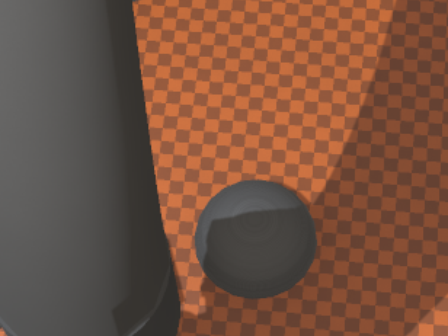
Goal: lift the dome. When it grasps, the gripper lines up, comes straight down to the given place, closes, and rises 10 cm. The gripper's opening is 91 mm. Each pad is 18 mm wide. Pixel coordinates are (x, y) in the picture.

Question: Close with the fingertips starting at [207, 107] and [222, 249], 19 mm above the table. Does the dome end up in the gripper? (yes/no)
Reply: no
